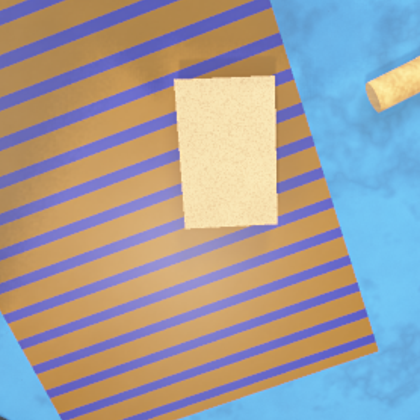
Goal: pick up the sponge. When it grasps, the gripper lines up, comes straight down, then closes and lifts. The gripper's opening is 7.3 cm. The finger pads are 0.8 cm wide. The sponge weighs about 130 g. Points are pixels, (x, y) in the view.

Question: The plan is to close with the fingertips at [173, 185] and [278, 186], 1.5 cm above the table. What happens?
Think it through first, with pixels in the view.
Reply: Way in: clear.
The fingers overlap it by 1.2 cm from their tips.
Width at the pads: 6.3 cm
Once gripped, the pads press on it head-on.
Weight: about 130 g
Center of mass: [227, 152], 2.3 cm horizontally from the middle of where it's gripped
The pads can hold that.
Answer: It's held firmly, and lifts cleanly.
